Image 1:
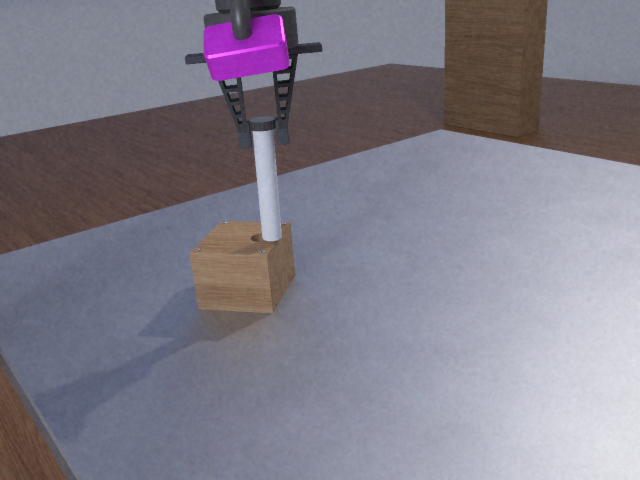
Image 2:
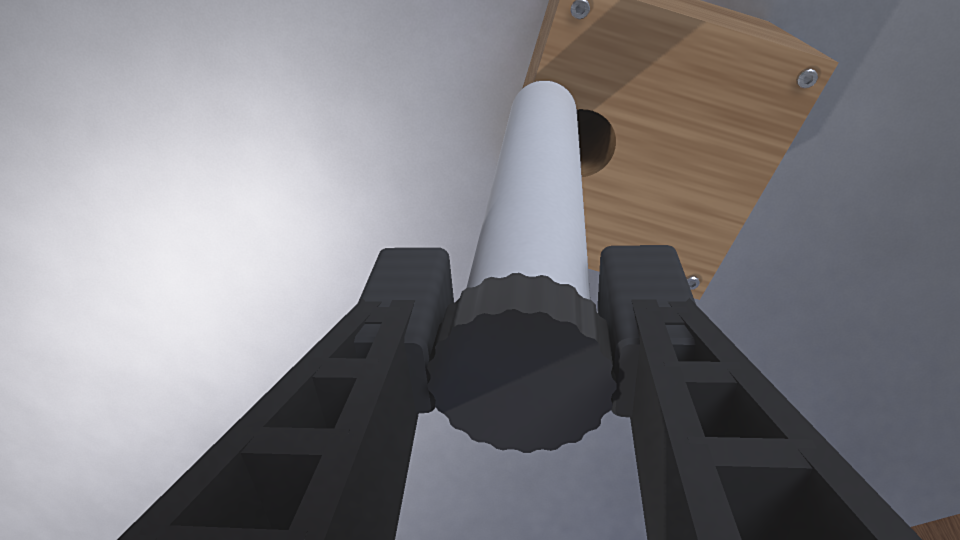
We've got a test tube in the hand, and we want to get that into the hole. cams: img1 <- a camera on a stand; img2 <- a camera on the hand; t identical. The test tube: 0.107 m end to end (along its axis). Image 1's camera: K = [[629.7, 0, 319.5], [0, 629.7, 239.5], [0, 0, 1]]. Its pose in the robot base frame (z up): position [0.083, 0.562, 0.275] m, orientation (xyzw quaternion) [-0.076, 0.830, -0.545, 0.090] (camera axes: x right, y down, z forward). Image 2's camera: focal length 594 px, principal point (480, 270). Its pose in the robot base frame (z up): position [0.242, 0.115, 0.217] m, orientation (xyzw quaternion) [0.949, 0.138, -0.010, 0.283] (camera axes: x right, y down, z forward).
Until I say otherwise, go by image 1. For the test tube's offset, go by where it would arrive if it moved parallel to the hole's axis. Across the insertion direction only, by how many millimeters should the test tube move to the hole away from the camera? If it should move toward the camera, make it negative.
+10.3 mm

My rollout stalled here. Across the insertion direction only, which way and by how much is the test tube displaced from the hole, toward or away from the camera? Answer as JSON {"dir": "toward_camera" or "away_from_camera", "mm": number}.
{"dir": "toward_camera", "mm": 10.3}

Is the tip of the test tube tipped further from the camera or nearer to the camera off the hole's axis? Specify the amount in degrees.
further, 1.1°

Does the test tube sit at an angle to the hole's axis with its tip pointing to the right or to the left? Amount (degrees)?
left, 1.0°

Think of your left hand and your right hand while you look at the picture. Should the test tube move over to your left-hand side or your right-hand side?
It should move over to the left-hand side.
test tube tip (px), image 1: (272, 237)
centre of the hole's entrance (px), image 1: (261, 237)
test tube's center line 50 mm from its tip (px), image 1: (267, 185)
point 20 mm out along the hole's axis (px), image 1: (258, 216)
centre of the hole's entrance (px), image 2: (579, 144)
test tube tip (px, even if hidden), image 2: (543, 112)
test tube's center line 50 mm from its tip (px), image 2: (537, 187)
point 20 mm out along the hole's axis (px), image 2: (583, 172)
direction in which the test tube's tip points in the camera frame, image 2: [0.12, -0.52, 0.85]
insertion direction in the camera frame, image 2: [0.10, -0.53, 0.84]
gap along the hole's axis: 0.26 cm
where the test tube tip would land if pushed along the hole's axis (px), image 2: (543, 109)
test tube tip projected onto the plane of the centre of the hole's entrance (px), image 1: (272, 240)

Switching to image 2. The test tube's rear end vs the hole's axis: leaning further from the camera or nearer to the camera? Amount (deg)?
nearer, 1.1°
